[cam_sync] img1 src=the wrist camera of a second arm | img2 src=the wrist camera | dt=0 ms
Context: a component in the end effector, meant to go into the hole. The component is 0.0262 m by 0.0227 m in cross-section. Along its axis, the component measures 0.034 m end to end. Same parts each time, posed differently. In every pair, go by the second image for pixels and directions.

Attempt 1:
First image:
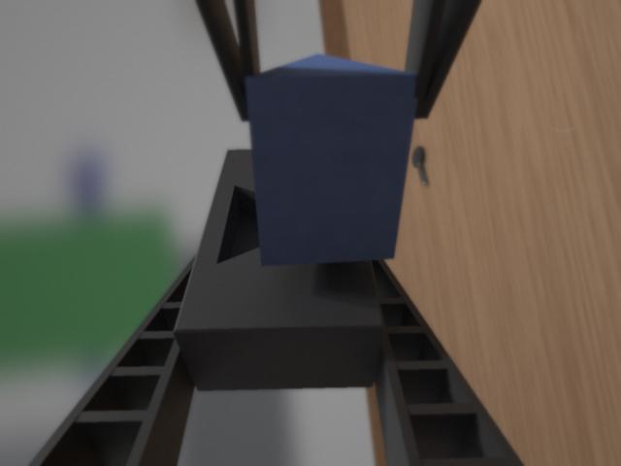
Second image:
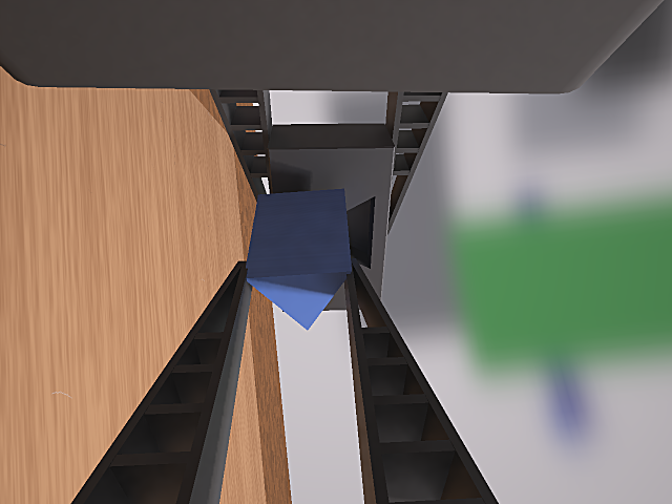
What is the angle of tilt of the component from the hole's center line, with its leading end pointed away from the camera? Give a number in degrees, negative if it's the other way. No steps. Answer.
-8.6

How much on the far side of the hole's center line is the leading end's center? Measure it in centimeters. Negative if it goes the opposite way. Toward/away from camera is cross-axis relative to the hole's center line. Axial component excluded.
-1.19

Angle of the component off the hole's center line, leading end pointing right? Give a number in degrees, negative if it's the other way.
1.0

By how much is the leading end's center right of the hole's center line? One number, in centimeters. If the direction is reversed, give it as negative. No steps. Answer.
-1.38

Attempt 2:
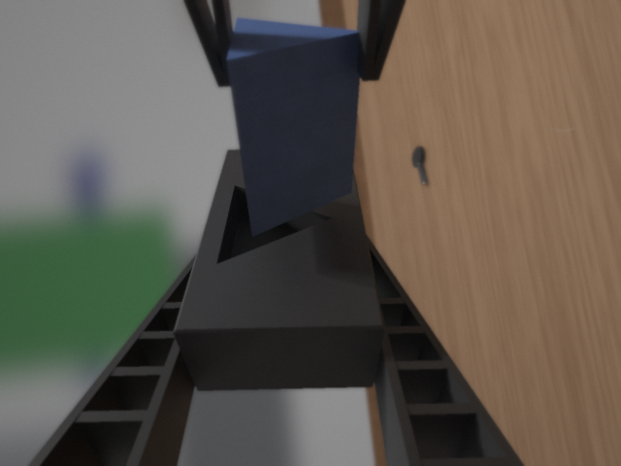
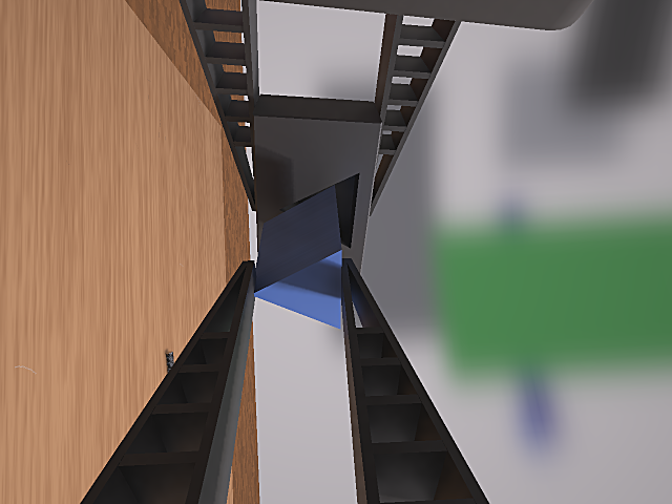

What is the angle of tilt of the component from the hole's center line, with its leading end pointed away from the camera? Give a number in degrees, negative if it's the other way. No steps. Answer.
0.0

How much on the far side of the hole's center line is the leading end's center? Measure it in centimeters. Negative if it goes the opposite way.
0.01

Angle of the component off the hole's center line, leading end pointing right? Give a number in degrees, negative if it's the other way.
0.0

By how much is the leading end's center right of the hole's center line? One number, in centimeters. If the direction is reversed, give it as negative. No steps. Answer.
-0.63

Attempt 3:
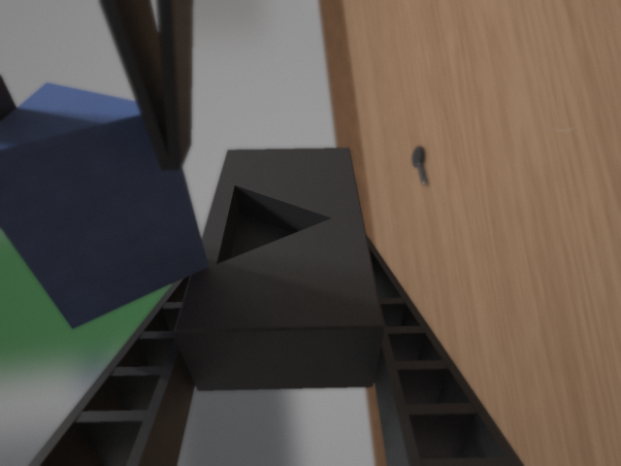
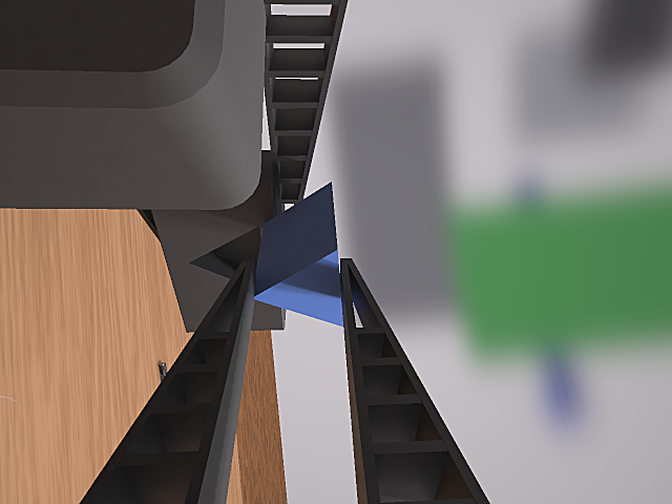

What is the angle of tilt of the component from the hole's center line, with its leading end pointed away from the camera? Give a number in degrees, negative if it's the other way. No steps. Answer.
0.0

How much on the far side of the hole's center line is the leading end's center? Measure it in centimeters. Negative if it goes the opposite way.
-2.06

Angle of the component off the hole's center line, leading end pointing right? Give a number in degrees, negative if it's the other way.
0.0

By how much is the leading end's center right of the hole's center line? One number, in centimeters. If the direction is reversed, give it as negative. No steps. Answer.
2.16
